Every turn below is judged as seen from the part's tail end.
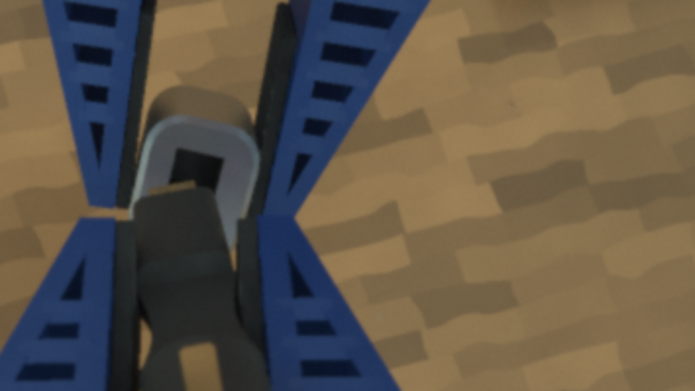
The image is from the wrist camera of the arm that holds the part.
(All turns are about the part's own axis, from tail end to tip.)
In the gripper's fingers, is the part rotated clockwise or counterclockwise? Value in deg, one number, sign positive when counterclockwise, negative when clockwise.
9

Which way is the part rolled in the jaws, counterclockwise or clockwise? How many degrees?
Counterclockwise, 9°
